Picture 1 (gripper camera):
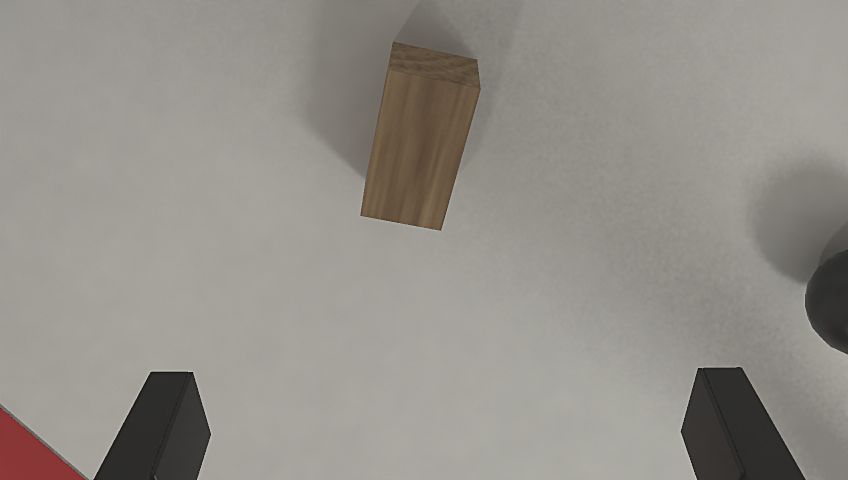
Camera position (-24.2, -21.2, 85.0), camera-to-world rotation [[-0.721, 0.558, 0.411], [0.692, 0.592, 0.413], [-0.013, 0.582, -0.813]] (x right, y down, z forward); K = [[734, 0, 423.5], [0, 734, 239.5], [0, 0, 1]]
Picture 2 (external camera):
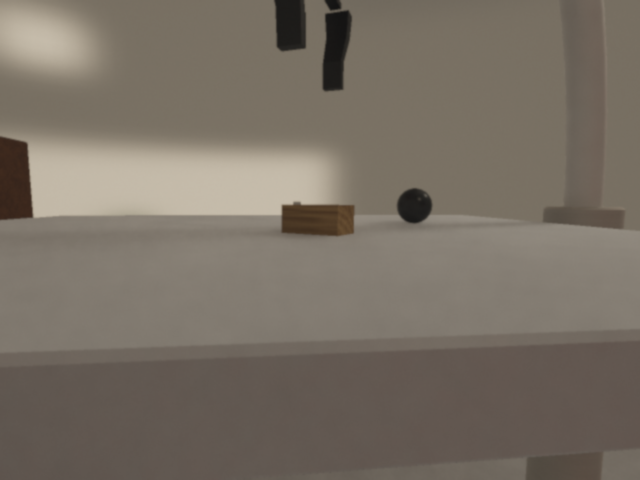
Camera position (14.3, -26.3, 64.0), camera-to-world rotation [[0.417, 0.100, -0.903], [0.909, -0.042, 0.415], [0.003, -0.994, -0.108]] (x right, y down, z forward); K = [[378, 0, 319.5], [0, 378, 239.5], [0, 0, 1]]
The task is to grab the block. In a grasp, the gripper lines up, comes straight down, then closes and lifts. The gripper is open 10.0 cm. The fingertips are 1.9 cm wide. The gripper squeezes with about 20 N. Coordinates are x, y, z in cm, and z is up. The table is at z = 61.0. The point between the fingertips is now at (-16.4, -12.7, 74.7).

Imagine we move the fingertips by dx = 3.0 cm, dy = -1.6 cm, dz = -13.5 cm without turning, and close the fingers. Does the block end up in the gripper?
Yes
